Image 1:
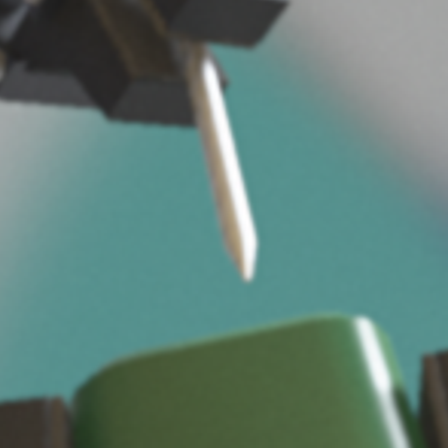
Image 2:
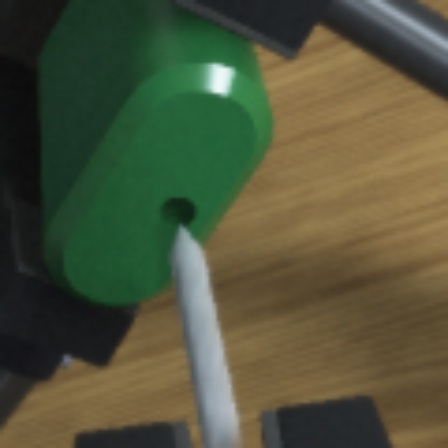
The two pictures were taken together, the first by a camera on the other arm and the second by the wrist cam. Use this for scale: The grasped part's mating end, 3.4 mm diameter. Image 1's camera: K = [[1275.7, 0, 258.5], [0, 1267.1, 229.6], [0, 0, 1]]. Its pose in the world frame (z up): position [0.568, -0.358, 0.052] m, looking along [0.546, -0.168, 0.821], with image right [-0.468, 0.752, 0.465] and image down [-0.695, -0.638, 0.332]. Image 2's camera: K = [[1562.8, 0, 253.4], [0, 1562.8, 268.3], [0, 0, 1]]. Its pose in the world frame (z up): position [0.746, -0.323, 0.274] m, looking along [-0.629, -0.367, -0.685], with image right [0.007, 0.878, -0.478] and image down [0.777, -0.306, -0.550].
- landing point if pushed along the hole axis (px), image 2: (172, 168)
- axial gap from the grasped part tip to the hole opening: 11.1 mm
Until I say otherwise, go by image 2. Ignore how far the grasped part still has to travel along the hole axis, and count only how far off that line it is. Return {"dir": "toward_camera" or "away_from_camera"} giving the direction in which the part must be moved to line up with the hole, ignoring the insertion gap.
{"dir": "away_from_camera"}
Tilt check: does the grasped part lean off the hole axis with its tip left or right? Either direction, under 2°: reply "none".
none
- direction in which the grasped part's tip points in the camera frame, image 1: [0.19, 0.77, -0.61]
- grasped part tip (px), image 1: (247, 280)
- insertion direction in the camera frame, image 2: [-0.12, -0.60, 0.79]
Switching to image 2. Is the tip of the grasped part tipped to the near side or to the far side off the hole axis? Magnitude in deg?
far side, 1°
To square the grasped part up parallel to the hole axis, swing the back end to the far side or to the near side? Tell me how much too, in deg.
far side, 1°
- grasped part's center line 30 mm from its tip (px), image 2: (217, 420)
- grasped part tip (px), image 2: (181, 227)
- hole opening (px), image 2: (177, 212)
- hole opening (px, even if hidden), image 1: (223, 353)
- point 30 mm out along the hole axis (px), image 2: (204, 392)
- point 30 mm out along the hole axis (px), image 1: (173, 147)
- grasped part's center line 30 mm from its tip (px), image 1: (204, 92)
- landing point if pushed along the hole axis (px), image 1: (269, 361)
